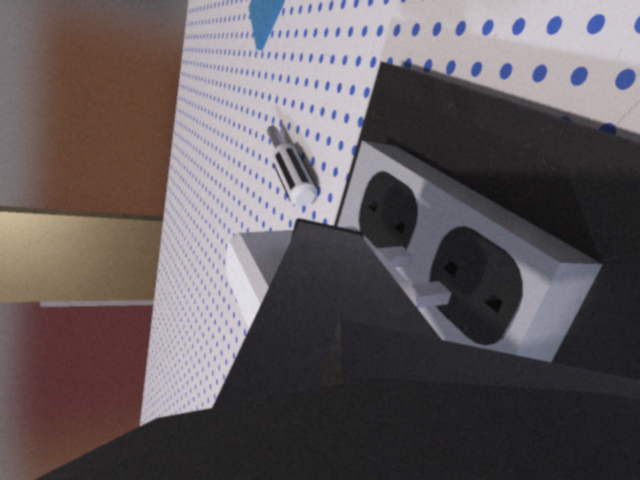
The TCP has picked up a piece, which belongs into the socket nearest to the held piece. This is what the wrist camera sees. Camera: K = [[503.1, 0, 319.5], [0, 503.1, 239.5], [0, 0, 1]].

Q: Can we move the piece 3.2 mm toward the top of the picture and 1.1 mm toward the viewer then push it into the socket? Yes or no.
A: No. That move goes the wrong way. Swing the piece's back end 6° toward the top of the picture and 5° toward the viewer, pivoting on its tip. Move the piece 3.2 mm toward the bottom of the picture and 1.1 mm toward the viewer. Then push it straight in.
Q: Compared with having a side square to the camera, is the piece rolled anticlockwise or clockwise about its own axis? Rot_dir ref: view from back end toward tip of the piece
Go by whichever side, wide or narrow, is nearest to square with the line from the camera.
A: clockwise
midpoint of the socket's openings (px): (470, 283)
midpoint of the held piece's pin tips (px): (424, 273)
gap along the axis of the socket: 18.5 mm
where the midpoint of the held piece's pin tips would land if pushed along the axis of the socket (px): (467, 273)
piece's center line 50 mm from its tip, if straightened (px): (280, 270)
